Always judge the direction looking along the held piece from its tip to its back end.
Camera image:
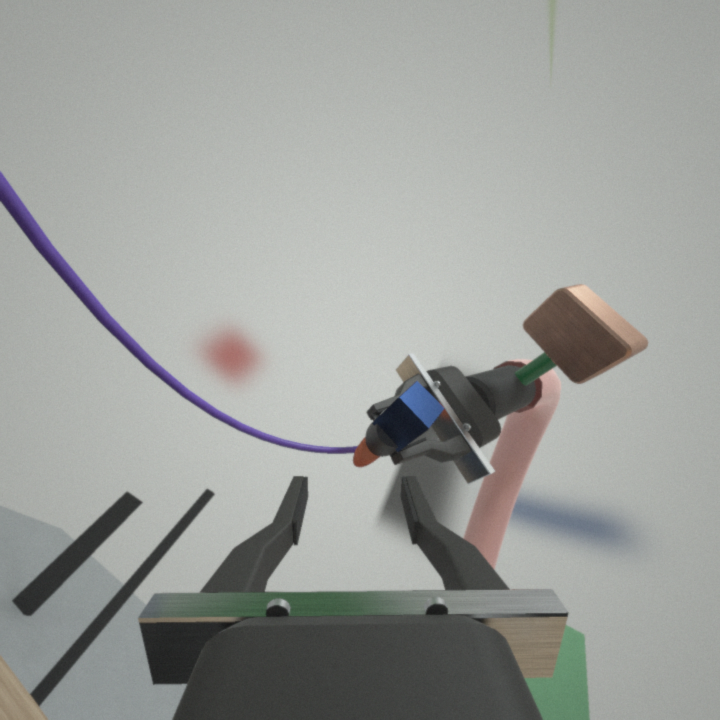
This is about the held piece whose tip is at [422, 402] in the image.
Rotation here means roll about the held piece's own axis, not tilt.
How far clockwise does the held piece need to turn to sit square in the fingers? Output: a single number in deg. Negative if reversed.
19.1
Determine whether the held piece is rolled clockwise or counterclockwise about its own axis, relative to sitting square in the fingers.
Counterclockwise
